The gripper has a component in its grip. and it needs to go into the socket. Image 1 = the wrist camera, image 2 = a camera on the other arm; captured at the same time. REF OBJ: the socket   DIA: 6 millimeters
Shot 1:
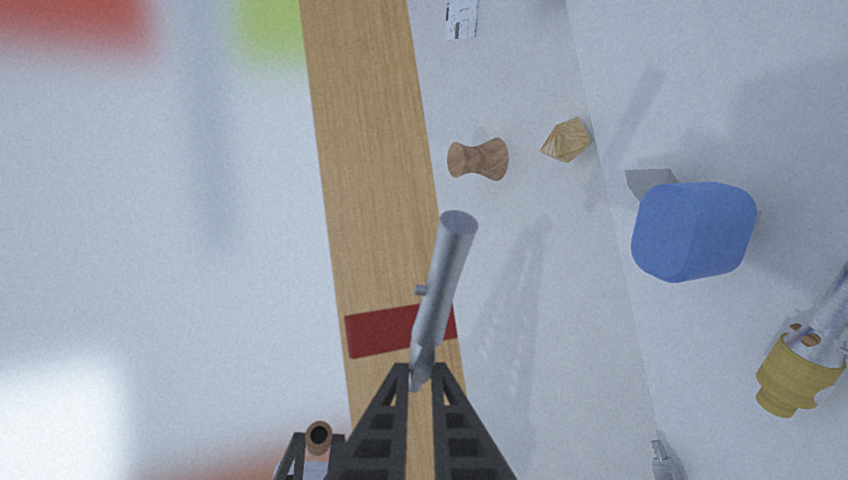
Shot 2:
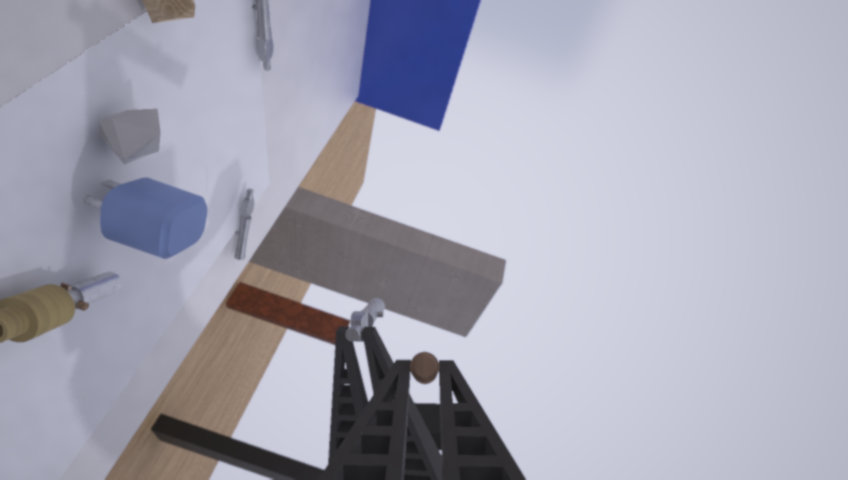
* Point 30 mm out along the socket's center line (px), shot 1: (319, 421)
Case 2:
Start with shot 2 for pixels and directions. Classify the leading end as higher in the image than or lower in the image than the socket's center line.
Higher
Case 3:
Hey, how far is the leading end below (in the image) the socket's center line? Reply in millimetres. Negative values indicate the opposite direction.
-14.8
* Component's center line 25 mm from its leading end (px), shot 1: (426, 339)
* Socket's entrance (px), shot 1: (318, 434)
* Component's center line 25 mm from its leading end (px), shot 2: (362, 322)
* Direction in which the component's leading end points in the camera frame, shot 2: [-0.03, 0.01, -1.00]
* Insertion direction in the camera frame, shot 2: [-0.01, -0.33, -0.94]
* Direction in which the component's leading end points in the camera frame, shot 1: [-0.17, 0.77, 0.62]
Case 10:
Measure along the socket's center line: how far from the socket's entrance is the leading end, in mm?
Hard to tell at this size: probably 11 to 29 mm. A closer look would help.
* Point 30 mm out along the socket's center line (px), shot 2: (425, 374)
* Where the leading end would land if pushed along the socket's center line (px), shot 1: (405, 395)
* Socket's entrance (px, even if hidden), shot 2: (425, 370)
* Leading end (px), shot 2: (352, 334)
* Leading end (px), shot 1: (413, 386)
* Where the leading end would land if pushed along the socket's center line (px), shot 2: (345, 329)
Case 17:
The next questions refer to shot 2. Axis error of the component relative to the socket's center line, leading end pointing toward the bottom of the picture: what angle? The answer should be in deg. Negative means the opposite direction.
20
